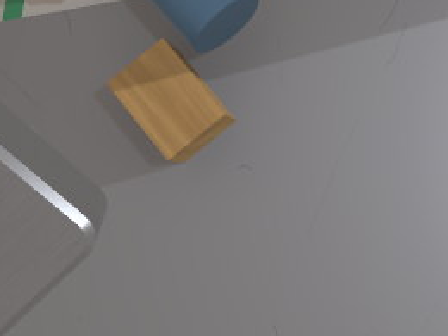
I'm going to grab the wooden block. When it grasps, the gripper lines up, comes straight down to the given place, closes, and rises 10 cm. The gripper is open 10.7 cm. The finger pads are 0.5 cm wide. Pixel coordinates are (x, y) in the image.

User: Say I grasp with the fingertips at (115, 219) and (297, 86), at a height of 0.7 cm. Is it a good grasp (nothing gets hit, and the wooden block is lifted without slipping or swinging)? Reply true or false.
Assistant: false
